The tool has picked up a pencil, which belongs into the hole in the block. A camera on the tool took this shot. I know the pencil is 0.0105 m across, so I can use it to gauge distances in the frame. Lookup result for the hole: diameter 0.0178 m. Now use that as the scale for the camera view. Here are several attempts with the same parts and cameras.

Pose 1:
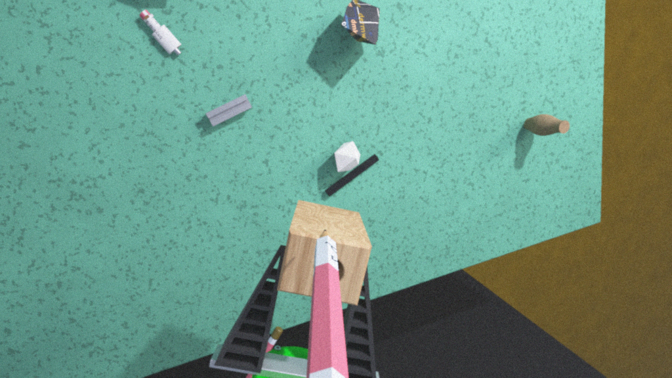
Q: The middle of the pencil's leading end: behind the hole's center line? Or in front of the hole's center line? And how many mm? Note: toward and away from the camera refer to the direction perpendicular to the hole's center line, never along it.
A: 29 mm in front
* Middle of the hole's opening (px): (328, 271)
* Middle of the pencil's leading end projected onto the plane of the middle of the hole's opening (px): (325, 224)
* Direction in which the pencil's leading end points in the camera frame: [-0.03, -0.19, 0.98]

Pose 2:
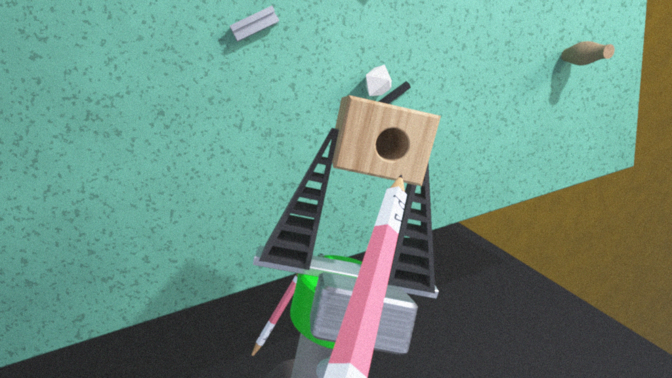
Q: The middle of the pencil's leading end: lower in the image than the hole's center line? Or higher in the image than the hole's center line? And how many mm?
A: 15 mm lower
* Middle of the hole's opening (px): (392, 144)
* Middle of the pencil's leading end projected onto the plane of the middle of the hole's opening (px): (397, 172)
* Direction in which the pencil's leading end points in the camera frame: [0.26, -0.41, 0.87]

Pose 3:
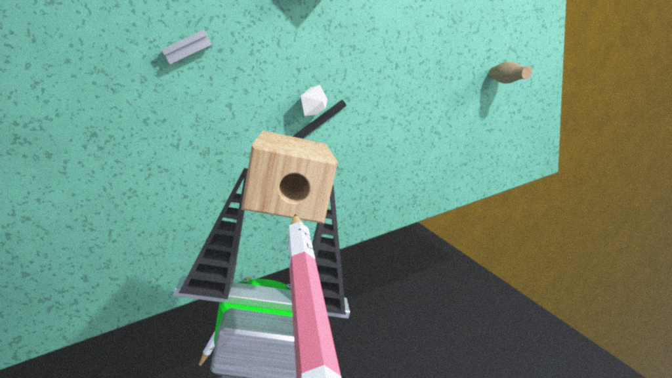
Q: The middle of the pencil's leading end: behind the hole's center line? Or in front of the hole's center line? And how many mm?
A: 10 mm behind
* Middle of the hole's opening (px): (294, 188)
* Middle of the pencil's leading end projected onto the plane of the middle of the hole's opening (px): (295, 205)
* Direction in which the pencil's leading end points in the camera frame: [-0.15, -0.25, 0.96]

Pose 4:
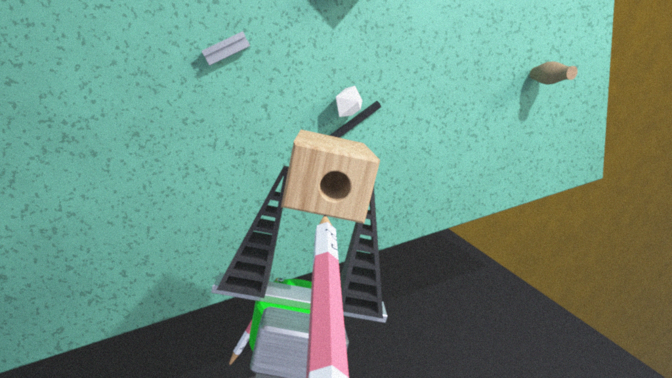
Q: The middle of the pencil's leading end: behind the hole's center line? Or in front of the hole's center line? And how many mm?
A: 13 mm behind
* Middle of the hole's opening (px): (335, 186)
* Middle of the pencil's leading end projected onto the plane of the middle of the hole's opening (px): (324, 209)
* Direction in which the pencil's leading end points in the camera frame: [-0.03, -0.25, 0.97]

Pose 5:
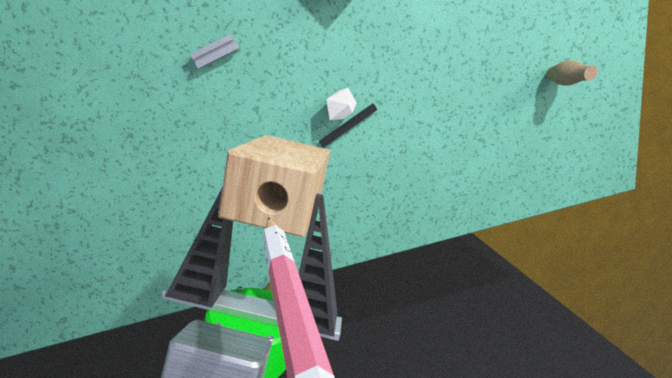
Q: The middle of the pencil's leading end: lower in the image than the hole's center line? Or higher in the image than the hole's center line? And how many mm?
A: 10 mm lower
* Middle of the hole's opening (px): (271, 198)
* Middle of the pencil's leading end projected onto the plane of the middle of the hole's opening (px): (271, 215)
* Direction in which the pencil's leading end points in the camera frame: [-0.25, -0.24, 0.94]

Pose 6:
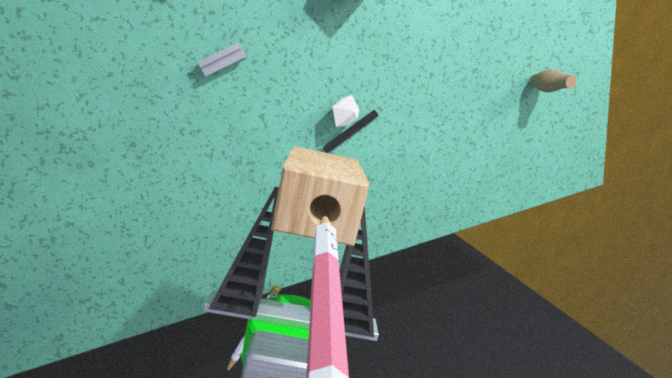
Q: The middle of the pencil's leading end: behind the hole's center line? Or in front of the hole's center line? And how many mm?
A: 0 mm
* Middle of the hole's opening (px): (324, 210)
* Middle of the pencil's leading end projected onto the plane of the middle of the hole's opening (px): (324, 210)
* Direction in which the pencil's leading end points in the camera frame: [-0.03, -0.25, 0.97]

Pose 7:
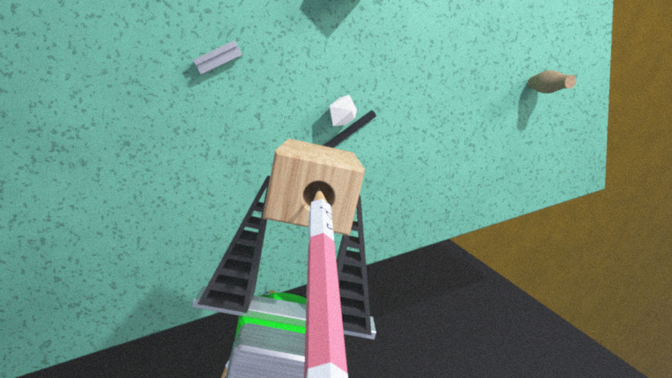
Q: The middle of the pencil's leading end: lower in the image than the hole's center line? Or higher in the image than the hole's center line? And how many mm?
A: 5 mm higher
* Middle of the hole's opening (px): (318, 197)
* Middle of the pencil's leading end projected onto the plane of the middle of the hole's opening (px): (319, 188)
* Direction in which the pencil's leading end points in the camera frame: [-0.05, -0.36, 0.93]

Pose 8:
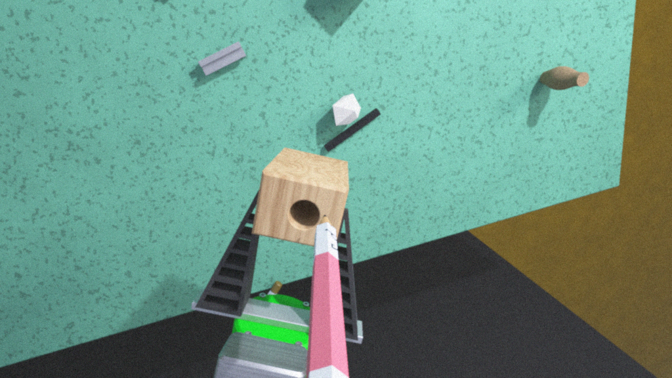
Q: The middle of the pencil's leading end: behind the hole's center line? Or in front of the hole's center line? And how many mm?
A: 6 mm in front
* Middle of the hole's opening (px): (304, 215)
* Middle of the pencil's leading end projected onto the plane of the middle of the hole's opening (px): (325, 210)
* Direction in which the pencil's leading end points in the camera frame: [-0.03, -0.25, 0.97]
